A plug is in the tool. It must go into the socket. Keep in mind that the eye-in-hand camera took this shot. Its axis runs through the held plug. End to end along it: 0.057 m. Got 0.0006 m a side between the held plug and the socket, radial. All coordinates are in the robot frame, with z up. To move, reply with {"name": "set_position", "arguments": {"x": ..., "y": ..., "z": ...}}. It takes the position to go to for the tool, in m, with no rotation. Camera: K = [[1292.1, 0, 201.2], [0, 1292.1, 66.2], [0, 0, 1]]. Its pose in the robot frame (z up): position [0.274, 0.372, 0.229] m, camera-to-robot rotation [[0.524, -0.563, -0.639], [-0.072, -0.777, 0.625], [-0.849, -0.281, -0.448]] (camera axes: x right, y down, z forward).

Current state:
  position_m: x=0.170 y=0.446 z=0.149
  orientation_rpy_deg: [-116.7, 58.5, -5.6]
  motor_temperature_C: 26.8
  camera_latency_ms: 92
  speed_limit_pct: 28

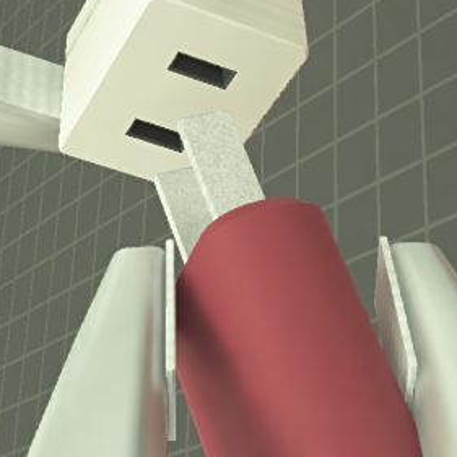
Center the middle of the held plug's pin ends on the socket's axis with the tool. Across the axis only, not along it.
{"name": "set_position", "arguments": {"x": 0.168, "y": 0.446, "z": 0.149}}
